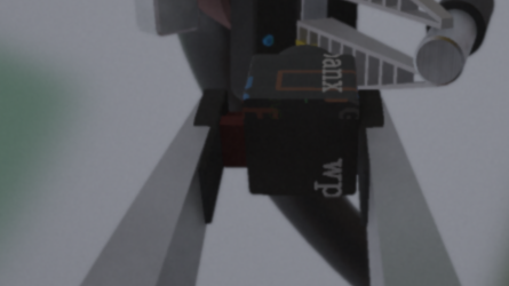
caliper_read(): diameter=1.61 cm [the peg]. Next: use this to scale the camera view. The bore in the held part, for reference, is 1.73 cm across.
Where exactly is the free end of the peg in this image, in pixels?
(438, 61)

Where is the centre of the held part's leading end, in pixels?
(305, 78)

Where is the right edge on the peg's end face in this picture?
(461, 63)

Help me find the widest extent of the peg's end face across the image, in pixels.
46

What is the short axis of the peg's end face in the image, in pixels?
44

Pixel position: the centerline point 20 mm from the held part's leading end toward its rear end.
(303, 116)

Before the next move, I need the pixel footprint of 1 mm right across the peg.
3.2

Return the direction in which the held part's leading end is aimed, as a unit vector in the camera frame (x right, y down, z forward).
[0.00, -0.38, 0.93]

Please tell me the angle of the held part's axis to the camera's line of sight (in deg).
29

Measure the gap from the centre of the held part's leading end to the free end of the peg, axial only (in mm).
30.5

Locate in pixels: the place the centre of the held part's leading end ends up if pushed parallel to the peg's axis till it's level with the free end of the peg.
(337, 51)

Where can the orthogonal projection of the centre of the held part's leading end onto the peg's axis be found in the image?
(422, 91)

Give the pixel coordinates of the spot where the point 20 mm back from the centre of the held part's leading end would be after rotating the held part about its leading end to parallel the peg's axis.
(278, 100)

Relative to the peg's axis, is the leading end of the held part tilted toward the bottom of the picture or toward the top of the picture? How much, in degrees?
12° up

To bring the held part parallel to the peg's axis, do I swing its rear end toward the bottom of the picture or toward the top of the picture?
Up

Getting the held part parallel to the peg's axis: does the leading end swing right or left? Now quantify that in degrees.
17° right

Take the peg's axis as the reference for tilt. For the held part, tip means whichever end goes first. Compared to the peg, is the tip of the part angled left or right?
Left.

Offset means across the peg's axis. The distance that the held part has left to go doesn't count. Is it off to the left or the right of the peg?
left

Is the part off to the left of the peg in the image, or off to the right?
It's off to the left.
